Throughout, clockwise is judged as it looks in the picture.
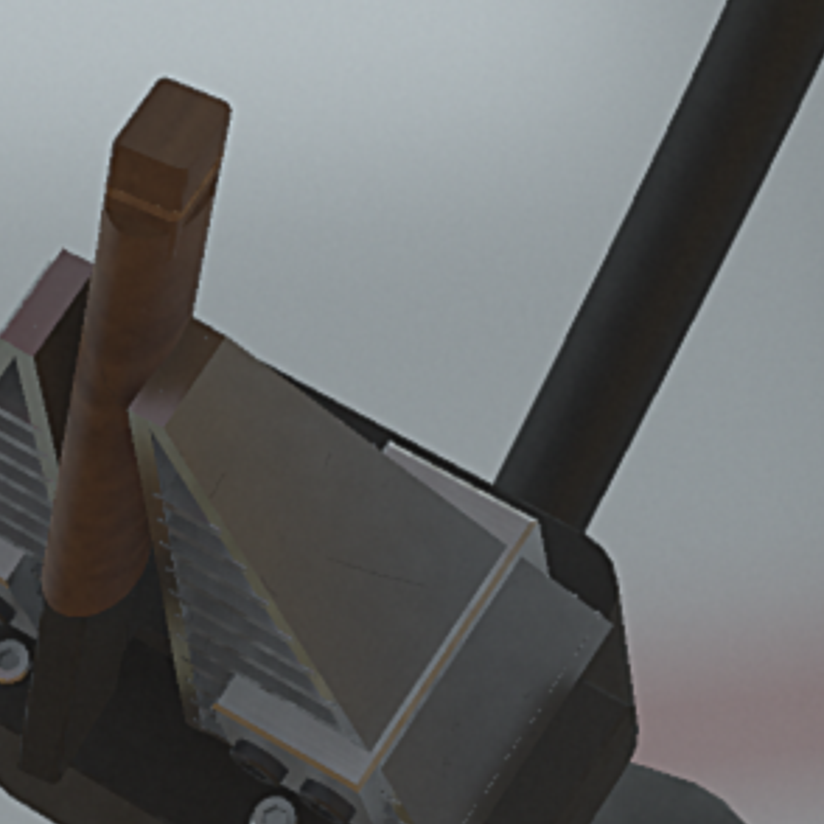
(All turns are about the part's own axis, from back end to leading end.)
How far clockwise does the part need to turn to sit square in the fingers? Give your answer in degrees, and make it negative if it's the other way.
12
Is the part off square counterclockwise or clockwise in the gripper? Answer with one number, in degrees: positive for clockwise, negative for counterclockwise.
-12
